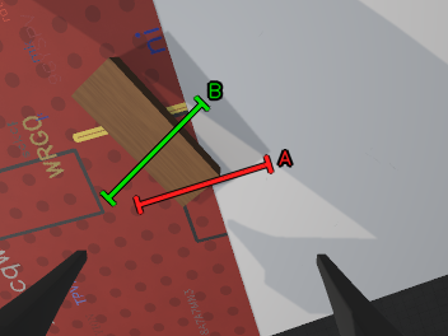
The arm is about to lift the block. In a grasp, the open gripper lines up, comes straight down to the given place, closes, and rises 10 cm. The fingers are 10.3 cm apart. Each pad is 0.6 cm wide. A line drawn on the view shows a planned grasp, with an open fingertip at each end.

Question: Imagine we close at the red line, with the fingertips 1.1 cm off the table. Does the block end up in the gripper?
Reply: No.
